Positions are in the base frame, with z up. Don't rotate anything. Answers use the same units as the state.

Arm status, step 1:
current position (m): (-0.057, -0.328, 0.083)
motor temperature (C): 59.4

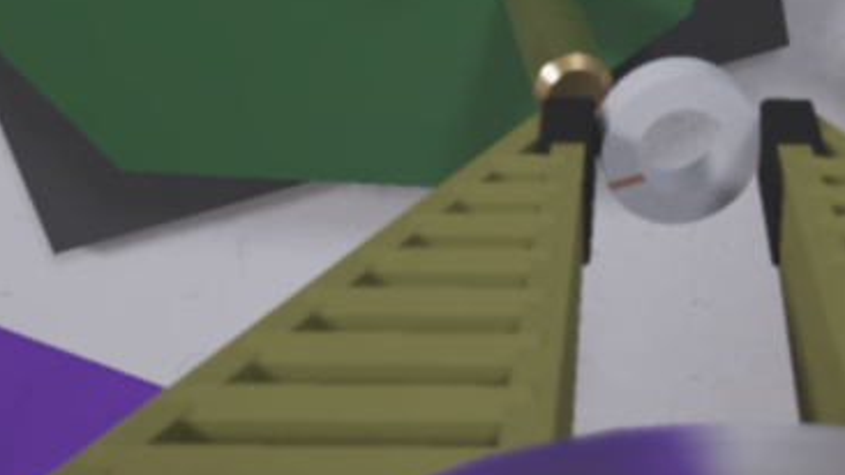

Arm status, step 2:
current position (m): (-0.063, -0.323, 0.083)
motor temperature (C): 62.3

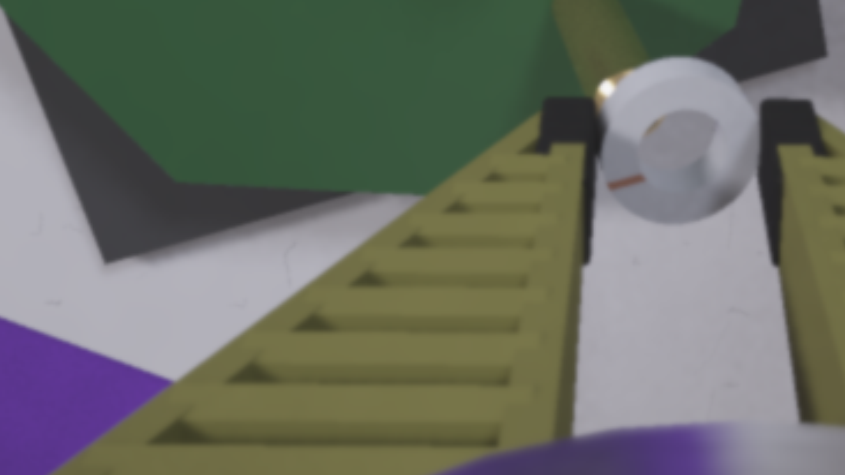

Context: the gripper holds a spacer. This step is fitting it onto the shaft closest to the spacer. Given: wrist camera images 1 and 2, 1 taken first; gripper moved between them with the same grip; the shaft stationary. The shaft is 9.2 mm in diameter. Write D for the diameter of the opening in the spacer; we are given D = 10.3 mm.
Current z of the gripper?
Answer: 0.083

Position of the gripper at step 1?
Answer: (-0.057, -0.328, 0.083)

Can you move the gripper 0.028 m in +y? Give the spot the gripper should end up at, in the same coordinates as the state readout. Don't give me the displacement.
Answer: (-0.063, -0.295, 0.083)

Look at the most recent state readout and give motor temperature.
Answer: 62.3 C
